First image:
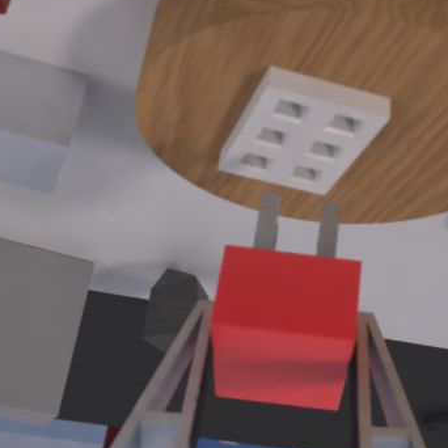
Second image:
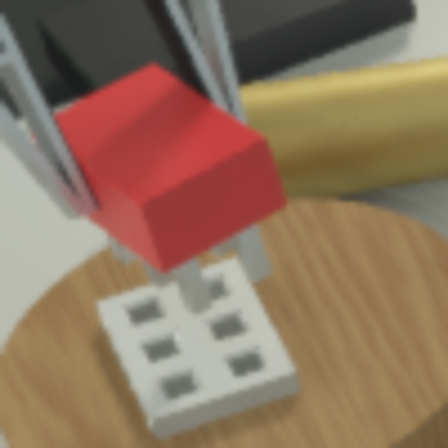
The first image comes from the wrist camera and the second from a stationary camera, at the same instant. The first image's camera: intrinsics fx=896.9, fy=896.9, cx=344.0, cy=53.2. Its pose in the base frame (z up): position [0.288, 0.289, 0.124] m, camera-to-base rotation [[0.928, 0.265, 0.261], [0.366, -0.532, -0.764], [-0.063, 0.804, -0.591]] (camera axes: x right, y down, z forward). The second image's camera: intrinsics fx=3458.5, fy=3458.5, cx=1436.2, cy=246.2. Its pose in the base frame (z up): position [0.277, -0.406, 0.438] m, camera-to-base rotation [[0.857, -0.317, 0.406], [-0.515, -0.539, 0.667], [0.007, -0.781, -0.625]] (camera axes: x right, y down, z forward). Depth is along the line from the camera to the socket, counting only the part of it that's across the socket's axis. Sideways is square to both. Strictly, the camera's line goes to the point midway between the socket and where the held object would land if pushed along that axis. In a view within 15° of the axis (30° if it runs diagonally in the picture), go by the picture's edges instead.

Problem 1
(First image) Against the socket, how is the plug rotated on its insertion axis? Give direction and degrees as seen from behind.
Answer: Anticlockwise 17°
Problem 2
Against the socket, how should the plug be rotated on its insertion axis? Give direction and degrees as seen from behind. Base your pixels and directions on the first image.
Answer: Clockwise 17°
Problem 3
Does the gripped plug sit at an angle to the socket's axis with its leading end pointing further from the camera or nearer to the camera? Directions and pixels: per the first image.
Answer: further
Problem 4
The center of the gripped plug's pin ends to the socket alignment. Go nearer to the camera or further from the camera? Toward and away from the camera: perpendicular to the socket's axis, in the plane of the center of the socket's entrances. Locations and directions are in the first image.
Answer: nearer
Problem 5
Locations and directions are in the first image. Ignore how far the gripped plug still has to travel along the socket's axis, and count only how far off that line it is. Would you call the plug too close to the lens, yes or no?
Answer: No
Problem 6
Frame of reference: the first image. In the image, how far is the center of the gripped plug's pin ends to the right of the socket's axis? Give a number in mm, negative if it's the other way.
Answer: 1.8
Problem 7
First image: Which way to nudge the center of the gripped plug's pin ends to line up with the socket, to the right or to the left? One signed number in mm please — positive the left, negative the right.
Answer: 1.8
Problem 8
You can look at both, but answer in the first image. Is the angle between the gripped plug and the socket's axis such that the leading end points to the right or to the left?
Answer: right
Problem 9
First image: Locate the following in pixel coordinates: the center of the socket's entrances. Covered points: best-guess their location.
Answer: [298, 145]
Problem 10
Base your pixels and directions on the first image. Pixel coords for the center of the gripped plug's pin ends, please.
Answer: [298, 230]
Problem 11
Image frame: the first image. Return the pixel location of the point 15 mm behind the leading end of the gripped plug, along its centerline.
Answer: [289, 298]
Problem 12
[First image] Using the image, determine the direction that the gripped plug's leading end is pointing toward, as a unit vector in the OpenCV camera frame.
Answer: [0.09, -0.77, 0.64]
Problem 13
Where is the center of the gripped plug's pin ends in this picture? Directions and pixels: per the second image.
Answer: [193, 265]
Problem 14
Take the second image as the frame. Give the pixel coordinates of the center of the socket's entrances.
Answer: [194, 336]
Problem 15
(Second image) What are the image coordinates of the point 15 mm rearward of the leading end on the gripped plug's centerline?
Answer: [170, 198]
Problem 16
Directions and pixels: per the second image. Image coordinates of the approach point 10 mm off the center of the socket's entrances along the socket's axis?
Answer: [182, 294]
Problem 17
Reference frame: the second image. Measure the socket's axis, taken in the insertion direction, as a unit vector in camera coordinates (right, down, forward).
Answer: [-0.01, 0.78, 0.62]
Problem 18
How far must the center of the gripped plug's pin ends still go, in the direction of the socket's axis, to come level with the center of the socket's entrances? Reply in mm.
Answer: 17.9 mm
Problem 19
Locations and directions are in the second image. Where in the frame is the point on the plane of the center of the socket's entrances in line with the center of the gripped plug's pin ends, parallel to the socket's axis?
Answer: [214, 340]
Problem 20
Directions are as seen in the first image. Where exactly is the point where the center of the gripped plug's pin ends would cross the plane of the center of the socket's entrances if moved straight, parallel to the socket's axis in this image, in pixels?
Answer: [306, 154]
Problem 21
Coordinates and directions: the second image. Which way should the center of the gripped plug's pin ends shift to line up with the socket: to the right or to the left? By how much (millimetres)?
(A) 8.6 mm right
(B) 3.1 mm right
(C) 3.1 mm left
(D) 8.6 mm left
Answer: C
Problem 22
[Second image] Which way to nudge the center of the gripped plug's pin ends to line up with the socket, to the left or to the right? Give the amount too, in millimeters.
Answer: 3.1 mm left
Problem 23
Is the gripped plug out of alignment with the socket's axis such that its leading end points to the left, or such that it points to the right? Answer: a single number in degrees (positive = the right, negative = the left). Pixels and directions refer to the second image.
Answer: 3
